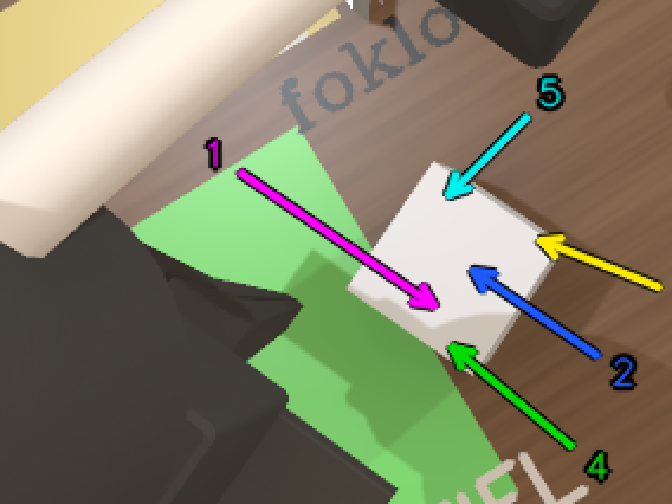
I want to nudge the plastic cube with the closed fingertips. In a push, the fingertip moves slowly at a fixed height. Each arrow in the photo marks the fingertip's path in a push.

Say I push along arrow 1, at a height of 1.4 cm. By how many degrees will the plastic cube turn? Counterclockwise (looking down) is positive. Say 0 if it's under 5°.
27
